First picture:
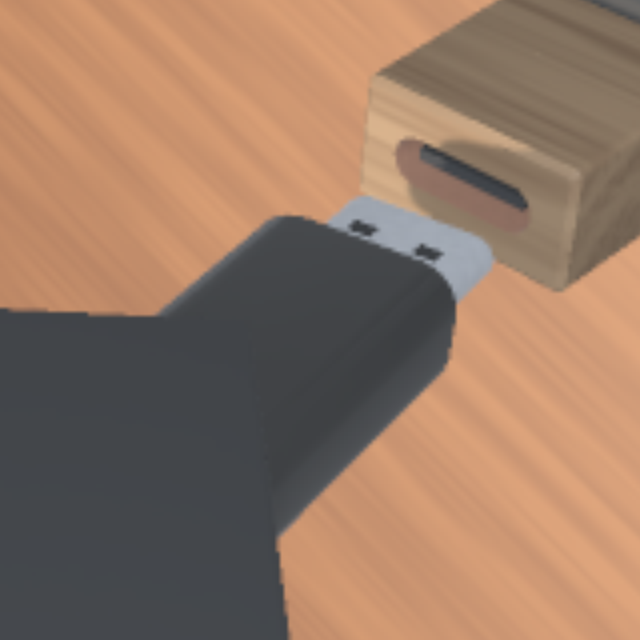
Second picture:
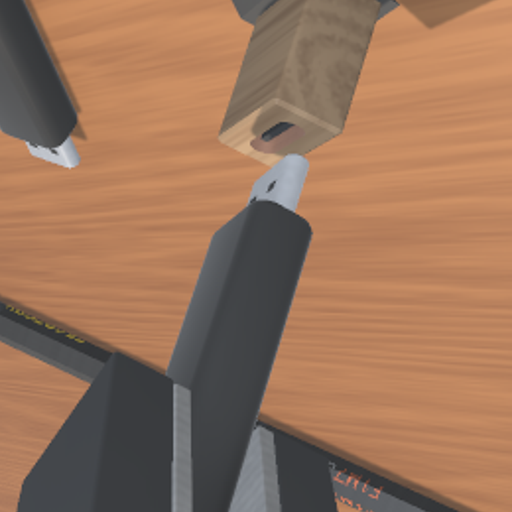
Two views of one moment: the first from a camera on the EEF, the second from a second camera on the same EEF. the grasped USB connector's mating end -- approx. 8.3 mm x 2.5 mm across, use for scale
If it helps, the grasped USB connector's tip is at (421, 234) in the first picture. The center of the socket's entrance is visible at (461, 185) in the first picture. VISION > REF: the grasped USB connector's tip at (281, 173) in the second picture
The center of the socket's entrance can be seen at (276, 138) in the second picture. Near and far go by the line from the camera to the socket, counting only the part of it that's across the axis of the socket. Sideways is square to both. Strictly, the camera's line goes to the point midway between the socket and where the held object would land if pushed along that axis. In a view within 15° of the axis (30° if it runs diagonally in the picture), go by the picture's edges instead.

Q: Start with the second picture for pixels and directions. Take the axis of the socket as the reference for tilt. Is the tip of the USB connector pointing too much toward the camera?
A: No
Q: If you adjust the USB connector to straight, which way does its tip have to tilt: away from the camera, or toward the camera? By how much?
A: Toward the camera, 11 degrees
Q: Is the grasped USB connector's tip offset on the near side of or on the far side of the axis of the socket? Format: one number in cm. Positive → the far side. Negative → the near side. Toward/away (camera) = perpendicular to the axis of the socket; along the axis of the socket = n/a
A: 0.1
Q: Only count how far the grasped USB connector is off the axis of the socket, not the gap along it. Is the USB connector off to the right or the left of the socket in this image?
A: The right
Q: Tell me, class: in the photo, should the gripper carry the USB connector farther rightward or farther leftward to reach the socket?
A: It should carry it farther leftward.
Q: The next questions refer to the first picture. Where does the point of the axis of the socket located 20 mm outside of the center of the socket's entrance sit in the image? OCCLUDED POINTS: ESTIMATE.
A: (204, 353)
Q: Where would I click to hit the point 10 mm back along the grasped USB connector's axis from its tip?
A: (328, 319)
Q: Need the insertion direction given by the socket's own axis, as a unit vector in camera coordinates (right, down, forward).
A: [0.71, -0.42, 0.56]
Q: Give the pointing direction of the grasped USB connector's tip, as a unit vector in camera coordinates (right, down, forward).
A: [0.57, -0.43, 0.70]
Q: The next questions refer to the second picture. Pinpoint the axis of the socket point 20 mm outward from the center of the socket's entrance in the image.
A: (216, 326)
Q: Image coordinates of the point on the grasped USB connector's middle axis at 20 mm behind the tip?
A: (225, 347)
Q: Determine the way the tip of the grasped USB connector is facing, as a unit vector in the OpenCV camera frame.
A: [0.30, -0.85, 0.43]
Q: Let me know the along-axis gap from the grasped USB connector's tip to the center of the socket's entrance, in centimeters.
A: 0.3
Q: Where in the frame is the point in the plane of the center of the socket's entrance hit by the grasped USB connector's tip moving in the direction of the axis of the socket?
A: (290, 145)
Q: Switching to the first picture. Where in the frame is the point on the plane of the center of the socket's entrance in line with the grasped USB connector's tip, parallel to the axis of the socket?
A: (457, 210)
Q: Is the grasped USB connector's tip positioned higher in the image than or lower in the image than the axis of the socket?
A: lower
